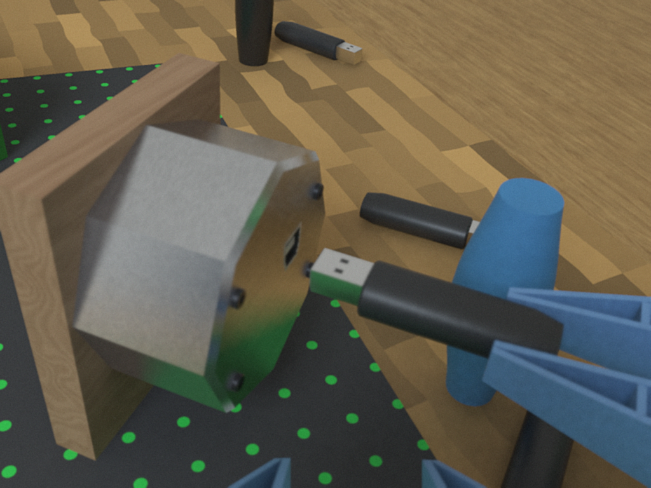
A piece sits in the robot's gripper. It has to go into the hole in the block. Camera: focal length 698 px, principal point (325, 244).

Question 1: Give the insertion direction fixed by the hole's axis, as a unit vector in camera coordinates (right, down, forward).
[-0.93, -0.29, 0.24]
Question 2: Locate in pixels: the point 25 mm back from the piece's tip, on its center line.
(425, 305)
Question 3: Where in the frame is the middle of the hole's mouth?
(292, 248)
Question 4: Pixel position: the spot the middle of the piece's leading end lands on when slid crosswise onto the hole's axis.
(332, 261)
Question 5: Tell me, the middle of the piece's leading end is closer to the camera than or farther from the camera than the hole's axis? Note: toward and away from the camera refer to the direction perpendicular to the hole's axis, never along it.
Closer
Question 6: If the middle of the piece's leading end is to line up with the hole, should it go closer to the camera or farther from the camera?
Farther
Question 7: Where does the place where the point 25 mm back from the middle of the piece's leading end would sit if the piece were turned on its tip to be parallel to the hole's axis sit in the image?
(425, 305)
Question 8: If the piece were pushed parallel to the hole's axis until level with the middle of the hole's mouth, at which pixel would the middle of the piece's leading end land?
(272, 256)
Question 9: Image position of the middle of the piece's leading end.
(315, 270)
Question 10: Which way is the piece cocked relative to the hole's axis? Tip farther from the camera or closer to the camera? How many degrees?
0.0 deg
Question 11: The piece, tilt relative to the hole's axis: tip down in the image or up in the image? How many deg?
0.0 deg
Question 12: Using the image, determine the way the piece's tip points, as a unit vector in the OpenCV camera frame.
[-0.93, -0.29, 0.24]
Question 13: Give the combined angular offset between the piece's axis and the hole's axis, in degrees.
0.0
